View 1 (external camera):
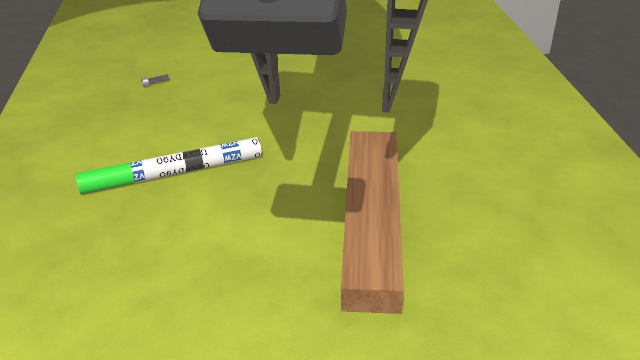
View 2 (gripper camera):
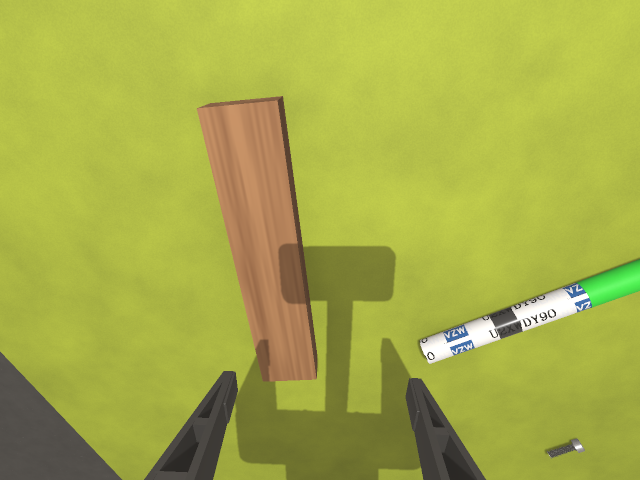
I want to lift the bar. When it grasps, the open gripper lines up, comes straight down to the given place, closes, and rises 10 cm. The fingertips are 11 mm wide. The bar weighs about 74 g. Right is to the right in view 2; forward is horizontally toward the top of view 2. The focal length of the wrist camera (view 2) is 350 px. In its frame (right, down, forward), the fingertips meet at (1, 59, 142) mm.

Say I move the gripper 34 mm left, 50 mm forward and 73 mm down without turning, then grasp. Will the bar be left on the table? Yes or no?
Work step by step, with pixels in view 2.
Open fingertips: (195, 199) and (326, 203)
Their height above the table: 11 mm
Way in: clear.
The fingers overlap it by 8 mm from their tips.
Width at the pads: 37 mm
Once gripped, the pads press on it about 5° from head-on.
Weight: about 74 g
Center of mass: (271, 262), 38 mm horizontally from the middle of where it's gripped
The pads can hold that.
Answer: No
